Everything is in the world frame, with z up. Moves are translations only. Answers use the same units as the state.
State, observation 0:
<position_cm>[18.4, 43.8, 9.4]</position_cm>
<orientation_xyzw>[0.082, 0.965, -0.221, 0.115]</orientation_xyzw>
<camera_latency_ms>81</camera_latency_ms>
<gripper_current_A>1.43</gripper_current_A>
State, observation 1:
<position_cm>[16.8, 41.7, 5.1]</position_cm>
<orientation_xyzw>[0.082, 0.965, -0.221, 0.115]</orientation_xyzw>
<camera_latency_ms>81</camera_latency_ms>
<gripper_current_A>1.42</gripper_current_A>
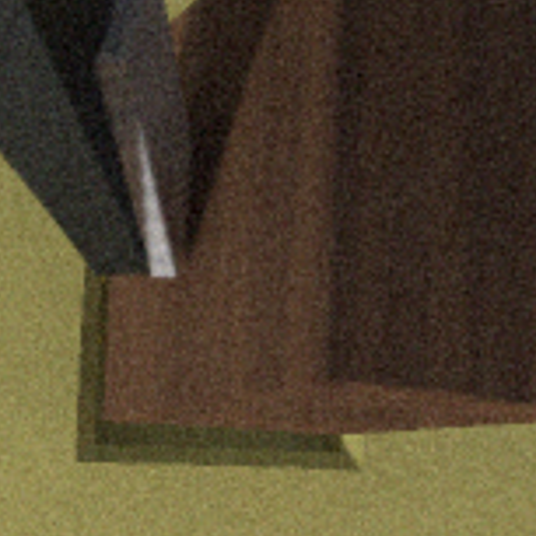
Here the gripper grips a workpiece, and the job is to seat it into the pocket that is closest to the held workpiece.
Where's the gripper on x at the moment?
16.8 cm

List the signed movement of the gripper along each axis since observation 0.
[-1.6, -2.1, -4.3]

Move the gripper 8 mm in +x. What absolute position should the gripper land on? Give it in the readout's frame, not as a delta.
[17.6, 41.7, 5.1]
